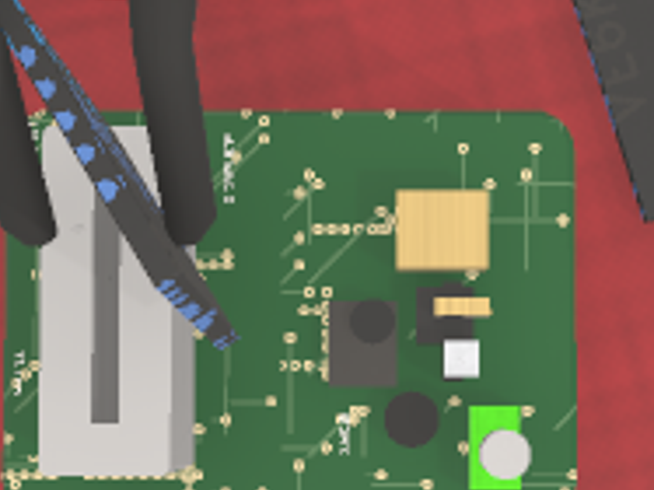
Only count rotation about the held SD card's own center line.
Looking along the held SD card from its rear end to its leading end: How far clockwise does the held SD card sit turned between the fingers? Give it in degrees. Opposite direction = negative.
-32

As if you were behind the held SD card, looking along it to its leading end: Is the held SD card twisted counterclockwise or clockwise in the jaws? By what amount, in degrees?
Counterclockwise, 32°

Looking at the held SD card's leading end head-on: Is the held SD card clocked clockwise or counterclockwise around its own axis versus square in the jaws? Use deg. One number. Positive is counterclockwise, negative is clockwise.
-32

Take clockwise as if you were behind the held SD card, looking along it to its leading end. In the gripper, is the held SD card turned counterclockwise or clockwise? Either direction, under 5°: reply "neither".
Counterclockwise
